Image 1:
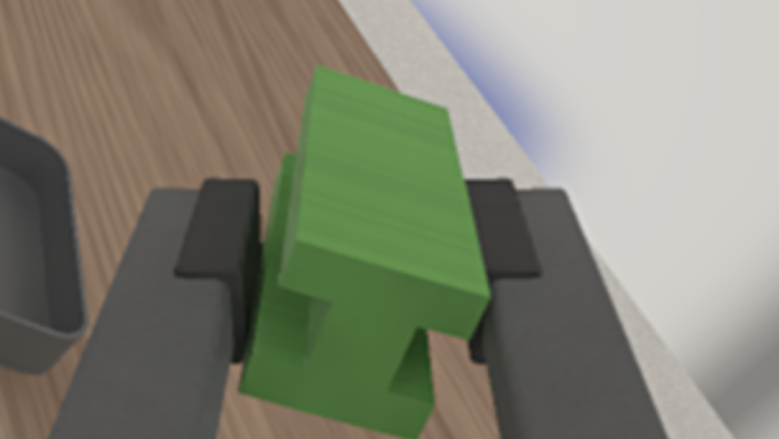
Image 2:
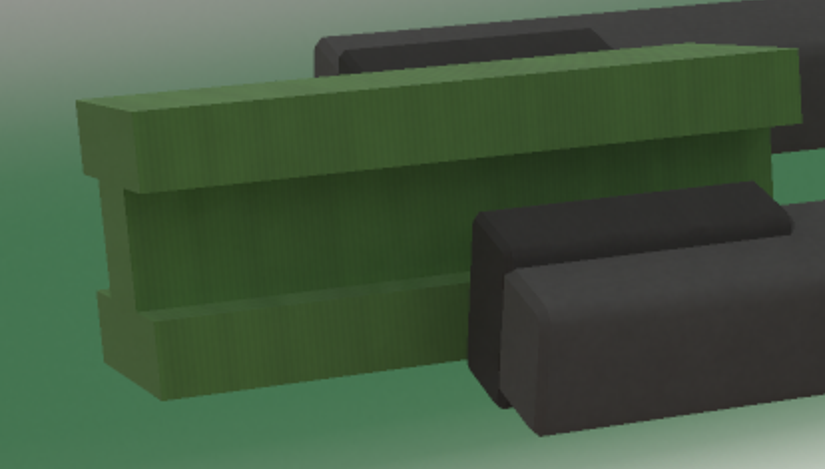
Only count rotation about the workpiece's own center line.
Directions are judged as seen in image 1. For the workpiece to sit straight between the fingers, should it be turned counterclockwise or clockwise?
counterclockwise
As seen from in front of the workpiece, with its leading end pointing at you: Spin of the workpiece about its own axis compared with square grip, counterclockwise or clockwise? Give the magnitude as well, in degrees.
counterclockwise, 20°
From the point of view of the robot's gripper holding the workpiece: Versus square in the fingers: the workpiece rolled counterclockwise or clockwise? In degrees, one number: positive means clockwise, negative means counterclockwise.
20
